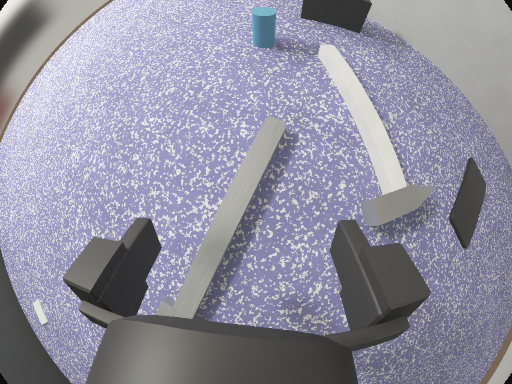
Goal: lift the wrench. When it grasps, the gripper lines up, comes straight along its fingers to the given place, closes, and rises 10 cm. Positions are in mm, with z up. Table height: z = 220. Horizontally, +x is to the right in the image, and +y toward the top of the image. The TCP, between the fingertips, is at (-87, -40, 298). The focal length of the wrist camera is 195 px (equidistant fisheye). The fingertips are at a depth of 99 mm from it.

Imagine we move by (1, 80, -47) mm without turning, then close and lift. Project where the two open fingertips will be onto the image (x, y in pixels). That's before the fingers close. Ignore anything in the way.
(194, 140) and (306, 139)

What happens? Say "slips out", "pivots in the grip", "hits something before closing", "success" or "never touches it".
never touches it
